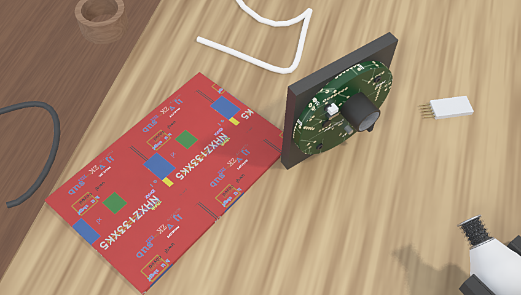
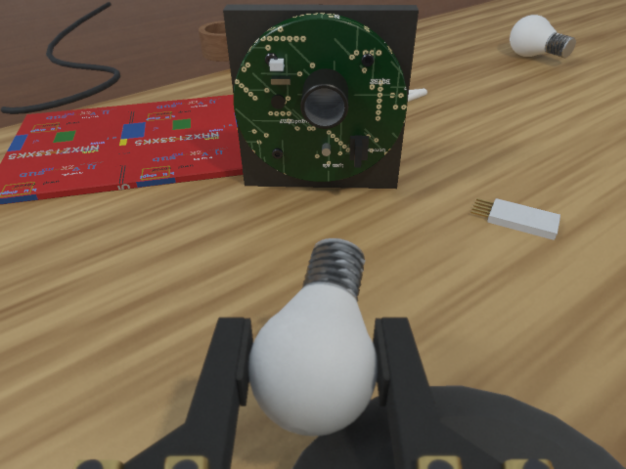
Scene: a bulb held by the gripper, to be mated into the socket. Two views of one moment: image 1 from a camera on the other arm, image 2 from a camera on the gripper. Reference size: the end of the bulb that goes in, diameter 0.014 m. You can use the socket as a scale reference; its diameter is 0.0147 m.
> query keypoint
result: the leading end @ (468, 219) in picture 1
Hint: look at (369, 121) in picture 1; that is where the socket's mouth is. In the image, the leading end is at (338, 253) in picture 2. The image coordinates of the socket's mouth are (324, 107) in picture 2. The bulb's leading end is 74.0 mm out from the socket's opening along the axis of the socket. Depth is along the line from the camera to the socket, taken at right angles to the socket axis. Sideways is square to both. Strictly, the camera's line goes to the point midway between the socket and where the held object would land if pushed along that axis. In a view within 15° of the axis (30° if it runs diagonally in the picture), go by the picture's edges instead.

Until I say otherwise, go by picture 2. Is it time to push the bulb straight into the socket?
No. Swing the bulb's back end 10 degrees to the right and 12 degrees toward the viewer, pivoting on its leading end. Move the bulb 0.6 cm to the left and 0.5 cm toward the viewer. Then push it straight in.
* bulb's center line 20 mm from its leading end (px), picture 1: (488, 255)
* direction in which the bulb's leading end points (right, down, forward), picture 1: [-0.40, -0.87, 0.30]
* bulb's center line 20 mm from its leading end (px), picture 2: (323, 323)
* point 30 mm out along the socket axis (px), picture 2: (321, 148)
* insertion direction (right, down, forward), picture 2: [0.05, -0.64, 0.77]
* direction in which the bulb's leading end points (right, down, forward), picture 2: [0.21, -0.77, 0.60]
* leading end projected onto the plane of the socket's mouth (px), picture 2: (340, 120)
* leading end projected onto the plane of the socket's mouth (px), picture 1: (375, 121)

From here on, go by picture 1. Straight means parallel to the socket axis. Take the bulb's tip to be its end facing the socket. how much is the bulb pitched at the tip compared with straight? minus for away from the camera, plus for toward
+5°

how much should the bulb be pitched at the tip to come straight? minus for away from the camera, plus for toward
-5°

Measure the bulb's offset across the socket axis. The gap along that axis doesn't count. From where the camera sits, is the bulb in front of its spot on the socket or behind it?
behind

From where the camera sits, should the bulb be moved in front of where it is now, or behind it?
in front
